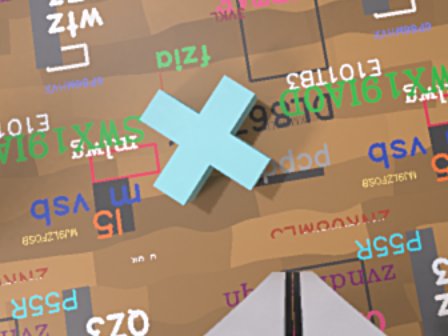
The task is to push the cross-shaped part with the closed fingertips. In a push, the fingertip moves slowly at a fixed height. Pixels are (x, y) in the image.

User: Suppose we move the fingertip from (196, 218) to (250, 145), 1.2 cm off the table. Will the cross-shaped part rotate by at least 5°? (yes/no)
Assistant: yes
